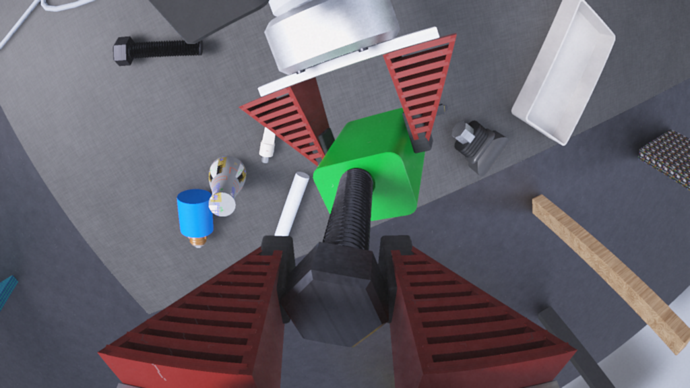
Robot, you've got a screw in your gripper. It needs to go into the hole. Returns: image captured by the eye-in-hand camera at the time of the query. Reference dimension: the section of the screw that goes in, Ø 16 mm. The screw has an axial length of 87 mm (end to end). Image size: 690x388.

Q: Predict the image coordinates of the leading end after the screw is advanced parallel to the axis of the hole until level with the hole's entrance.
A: (358, 179)
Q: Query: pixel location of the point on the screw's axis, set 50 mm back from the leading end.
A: (346, 240)
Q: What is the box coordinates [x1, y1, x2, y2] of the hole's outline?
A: [341, 167, 375, 197]
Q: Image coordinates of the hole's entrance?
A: (358, 182)
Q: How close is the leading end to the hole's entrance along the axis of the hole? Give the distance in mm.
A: 3.7 mm
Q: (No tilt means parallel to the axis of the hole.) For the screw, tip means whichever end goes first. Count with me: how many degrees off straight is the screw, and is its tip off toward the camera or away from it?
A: 12 degrees, away from the camera.
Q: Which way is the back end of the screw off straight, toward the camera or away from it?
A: Toward the camera, by 12°.
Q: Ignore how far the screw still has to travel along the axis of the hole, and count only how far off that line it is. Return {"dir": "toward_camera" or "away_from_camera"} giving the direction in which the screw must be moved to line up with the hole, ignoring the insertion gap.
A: {"dir": "away_from_camera"}
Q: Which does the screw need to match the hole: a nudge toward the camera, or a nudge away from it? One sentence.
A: It needs a nudge away from the camera.
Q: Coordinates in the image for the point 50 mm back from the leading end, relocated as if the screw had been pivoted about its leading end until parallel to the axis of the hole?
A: (323, 256)
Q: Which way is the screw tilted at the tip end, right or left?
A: Left
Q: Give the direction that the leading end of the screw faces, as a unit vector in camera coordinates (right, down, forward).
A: [0.09, -0.41, 0.91]
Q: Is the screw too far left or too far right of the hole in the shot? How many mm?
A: Left, 0.8 mm
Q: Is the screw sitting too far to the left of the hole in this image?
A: Yes
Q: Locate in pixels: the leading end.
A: (356, 183)
